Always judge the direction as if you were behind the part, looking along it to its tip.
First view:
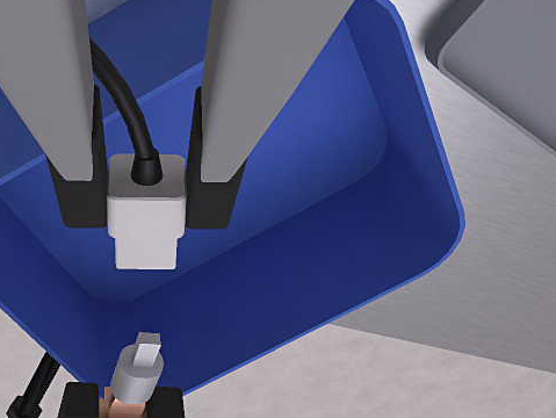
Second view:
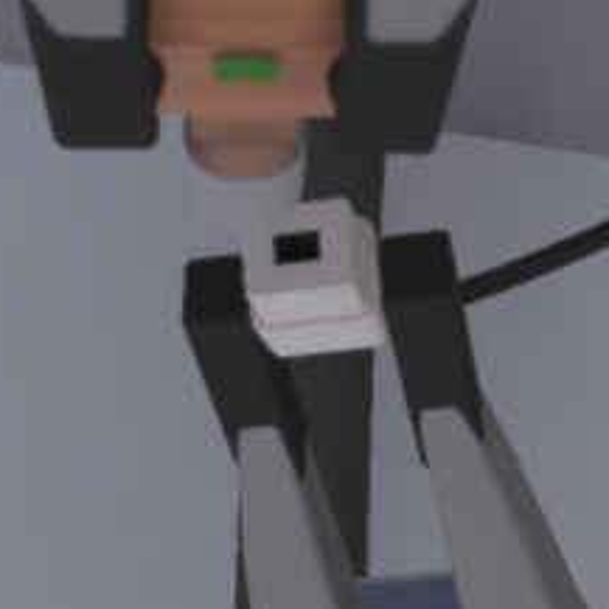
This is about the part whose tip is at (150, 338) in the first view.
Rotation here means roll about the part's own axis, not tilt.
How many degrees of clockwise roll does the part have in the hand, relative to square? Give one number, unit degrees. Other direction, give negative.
0.0
